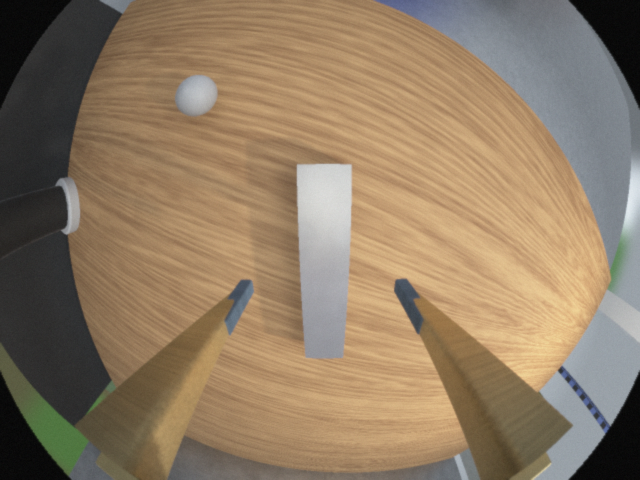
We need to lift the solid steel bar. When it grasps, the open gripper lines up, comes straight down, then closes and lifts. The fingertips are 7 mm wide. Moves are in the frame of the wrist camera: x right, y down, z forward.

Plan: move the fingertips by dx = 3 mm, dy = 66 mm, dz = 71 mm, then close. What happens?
It swings in the fingers, since they grip too far from its center of mass.
